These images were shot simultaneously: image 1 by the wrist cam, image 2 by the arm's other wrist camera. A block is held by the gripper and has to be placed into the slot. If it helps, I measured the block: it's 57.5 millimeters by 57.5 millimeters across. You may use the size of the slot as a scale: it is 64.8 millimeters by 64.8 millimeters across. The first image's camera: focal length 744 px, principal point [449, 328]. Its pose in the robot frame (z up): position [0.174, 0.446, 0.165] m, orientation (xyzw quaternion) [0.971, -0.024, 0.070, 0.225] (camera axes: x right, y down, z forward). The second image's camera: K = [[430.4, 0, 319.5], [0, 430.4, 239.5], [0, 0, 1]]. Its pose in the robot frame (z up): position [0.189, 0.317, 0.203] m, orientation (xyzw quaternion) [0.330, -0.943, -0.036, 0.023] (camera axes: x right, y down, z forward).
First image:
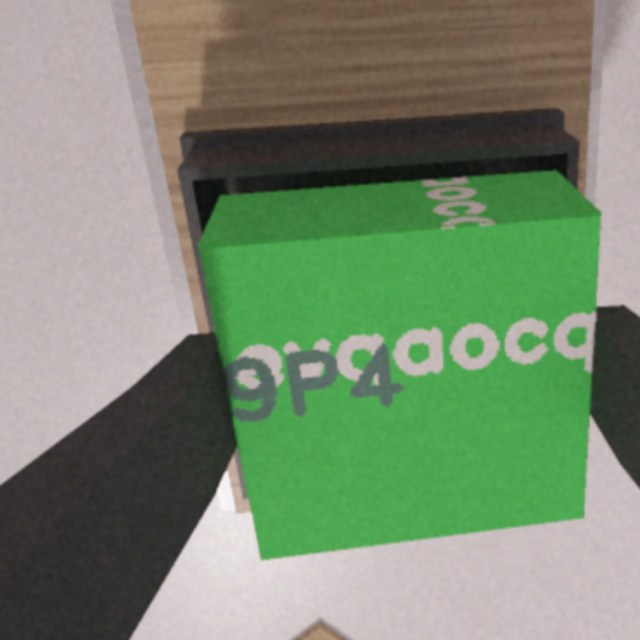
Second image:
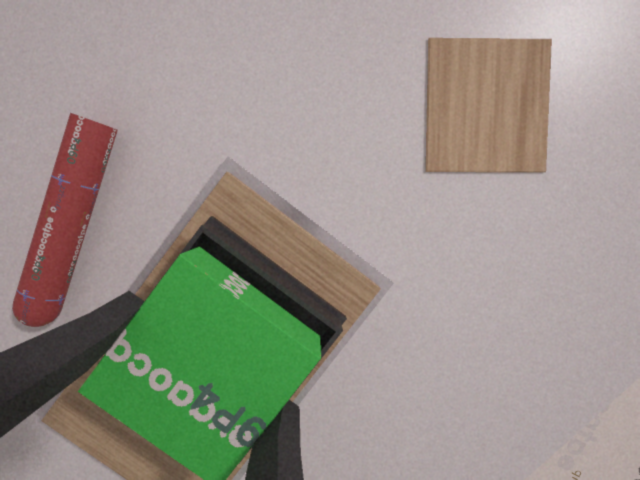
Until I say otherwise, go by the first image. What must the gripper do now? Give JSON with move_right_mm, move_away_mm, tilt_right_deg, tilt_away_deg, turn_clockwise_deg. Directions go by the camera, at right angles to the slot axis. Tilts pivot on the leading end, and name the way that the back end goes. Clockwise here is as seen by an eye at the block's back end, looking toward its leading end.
{"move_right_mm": -1.0, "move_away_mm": 1.1, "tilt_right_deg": 0, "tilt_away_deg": 0, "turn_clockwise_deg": 0}

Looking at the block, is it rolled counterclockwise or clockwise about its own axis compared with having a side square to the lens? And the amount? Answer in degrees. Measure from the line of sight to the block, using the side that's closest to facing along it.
clockwise, 7°

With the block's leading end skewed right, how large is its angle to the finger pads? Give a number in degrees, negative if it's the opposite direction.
-4
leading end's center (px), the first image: [403, 331]
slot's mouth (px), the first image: [398, 334]
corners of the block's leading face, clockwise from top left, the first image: [220, 195], [555, 170], [547, 440], [270, 473]
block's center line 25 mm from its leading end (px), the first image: [417, 401]
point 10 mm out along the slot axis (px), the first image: [402, 359]
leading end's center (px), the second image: [216, 349]
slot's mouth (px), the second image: [220, 347]
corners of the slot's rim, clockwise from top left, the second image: [202, 232], [336, 331], [237, 457], [104, 363]
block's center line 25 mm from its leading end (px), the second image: [199, 375]
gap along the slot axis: 1 mm
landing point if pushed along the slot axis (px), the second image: [216, 348]
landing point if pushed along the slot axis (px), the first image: [402, 328]
